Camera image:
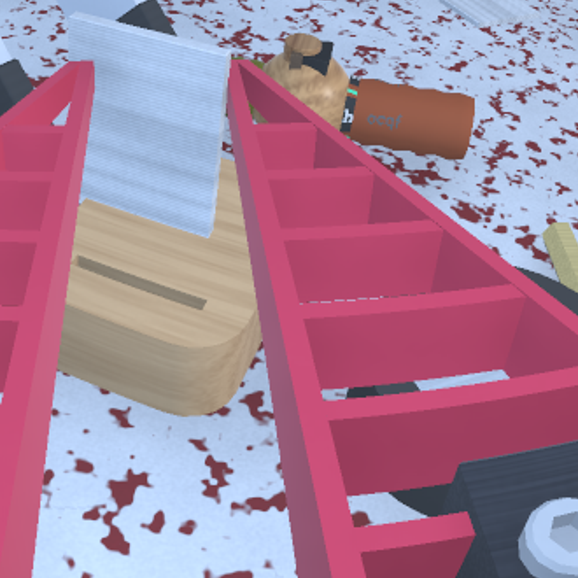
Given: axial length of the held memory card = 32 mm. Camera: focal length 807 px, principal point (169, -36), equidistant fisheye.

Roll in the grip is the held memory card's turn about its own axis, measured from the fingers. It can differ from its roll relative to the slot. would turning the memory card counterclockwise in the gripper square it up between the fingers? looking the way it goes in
yes

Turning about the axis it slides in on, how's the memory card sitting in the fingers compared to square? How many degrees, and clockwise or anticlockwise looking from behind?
25 degrees clockwise
